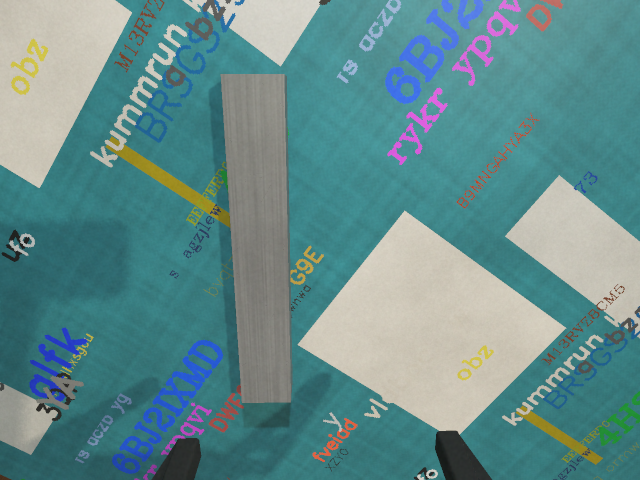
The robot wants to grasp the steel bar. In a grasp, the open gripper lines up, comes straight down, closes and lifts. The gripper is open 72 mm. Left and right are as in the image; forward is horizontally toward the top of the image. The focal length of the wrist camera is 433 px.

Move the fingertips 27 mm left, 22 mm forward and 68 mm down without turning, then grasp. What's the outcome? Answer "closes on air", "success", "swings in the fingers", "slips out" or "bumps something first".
success
